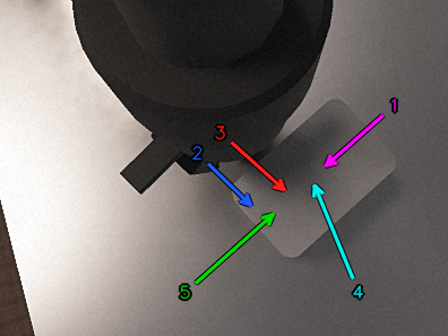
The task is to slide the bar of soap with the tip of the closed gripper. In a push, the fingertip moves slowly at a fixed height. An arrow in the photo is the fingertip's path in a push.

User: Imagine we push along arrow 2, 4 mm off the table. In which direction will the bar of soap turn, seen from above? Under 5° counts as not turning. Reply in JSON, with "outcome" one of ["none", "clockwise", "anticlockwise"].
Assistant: {"outcome": "anticlockwise"}
